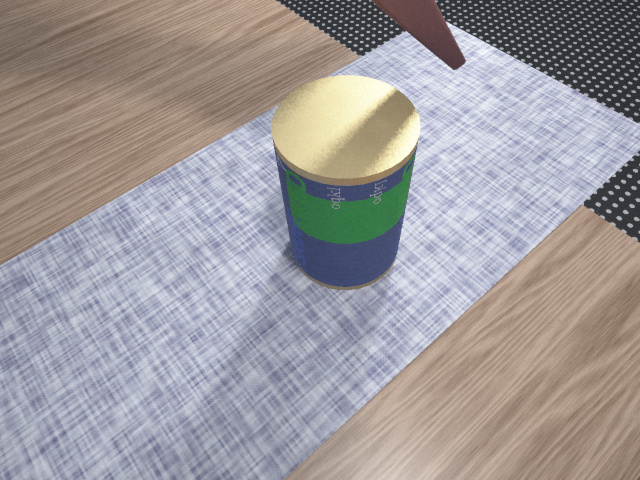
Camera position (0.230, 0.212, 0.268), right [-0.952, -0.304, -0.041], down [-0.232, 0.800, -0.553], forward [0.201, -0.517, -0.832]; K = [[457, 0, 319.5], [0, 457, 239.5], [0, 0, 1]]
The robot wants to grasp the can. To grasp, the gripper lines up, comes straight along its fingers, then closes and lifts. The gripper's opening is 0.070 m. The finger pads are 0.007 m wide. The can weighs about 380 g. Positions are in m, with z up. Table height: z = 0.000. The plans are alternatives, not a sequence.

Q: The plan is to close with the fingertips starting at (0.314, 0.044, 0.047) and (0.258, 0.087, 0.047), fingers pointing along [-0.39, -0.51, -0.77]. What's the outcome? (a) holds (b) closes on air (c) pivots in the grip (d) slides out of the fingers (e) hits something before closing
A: e

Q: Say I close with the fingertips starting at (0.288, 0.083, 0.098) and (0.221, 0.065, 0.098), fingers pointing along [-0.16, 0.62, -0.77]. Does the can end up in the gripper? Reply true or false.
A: false
